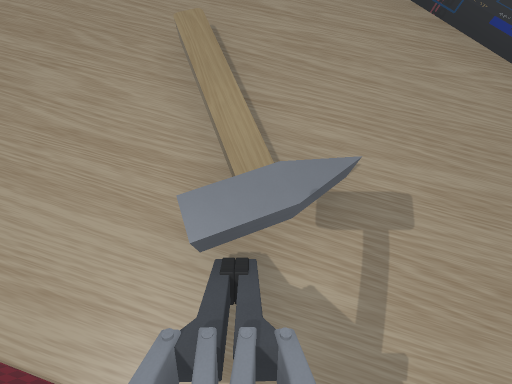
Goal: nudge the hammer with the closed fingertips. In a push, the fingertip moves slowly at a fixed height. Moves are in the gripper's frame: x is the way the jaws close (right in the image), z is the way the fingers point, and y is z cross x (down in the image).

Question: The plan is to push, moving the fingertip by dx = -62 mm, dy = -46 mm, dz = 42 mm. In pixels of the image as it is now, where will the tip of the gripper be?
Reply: (147, 177)

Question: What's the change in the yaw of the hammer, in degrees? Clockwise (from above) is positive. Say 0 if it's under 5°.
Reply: 43

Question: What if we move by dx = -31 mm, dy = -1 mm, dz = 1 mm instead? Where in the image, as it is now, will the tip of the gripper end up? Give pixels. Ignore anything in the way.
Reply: (183, 271)

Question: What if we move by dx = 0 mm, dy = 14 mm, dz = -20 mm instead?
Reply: (234, 317)
